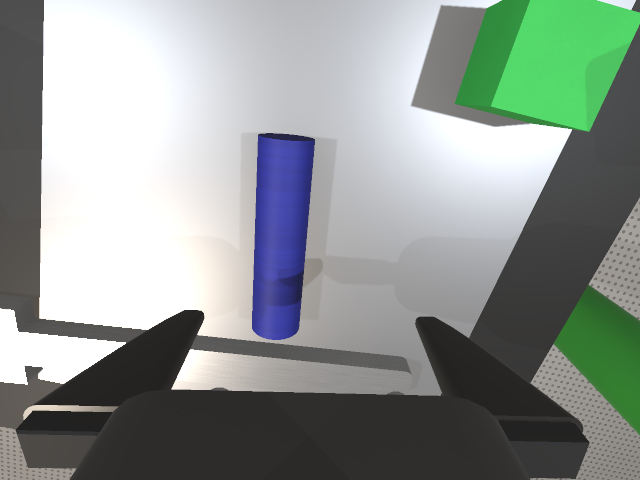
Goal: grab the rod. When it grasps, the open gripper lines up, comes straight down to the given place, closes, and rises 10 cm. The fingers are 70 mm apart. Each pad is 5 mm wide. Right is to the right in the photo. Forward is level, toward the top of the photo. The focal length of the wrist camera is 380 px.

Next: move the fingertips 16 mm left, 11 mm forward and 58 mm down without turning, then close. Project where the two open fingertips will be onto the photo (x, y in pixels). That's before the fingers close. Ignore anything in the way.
(202, 225) and (353, 230)

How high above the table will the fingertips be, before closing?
7 mm

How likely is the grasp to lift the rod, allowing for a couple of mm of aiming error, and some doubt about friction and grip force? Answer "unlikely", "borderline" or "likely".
likely
